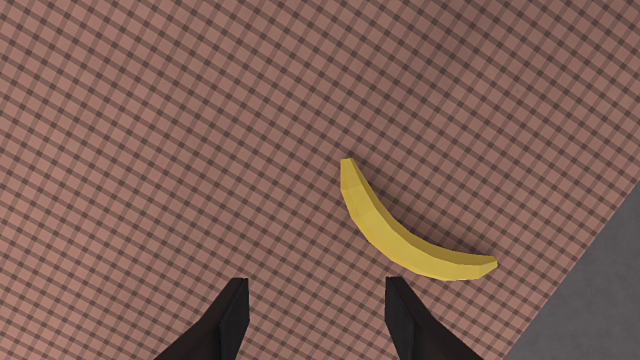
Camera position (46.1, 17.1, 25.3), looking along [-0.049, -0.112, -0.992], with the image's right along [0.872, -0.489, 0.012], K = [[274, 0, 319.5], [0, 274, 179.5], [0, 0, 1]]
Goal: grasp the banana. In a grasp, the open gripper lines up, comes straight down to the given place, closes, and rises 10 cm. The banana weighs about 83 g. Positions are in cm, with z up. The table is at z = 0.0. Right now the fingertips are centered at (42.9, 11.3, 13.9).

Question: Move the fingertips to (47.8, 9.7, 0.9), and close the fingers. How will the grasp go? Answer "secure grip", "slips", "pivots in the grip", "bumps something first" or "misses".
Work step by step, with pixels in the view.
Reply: Open fingertips: (339, 209) and (405, 208)
Their height above the table: 0.9 cm
Way in: clear.
The fingers overlap it by 1.7 cm from their tips.
Width at the pads: 4.6 cm
Once gripped, the pads press on it about 5° from head-on.
Weight: about 83 g
Center of mass: (406, 238), 4.5 cm horizontally from the middle of where it's gripped
The pads can hold that.
Answer: secure grip
